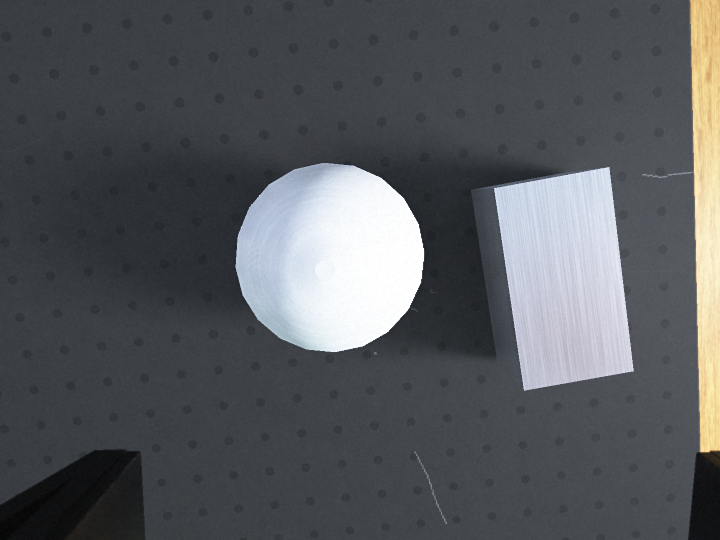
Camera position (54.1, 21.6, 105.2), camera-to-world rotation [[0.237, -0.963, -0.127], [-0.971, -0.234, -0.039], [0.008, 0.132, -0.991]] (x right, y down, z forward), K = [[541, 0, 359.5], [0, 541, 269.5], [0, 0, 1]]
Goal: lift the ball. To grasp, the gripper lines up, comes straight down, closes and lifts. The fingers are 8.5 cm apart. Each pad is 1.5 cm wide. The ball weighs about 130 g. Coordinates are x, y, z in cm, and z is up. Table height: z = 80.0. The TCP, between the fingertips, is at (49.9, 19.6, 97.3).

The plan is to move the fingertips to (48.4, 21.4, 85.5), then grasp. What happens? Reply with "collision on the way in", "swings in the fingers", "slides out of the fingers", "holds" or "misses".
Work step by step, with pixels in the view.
Open fingertips: (212, 347) and (439, 348)
Their height above the table: 5.5 cm
Way in: clear.
The fingers overlap it by 1.0 cm from their tips.
They meet a corner or a slope.
That's too steep for friction to hold.
Answer: slides out of the fingers

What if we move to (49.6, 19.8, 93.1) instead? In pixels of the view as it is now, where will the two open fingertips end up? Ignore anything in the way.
(203, 407) and (567, 408)

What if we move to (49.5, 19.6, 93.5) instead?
(207, 416) and (582, 417)

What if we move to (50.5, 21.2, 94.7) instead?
(123, 377) and (545, 378)

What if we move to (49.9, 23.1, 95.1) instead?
(10, 392) and (448, 394)
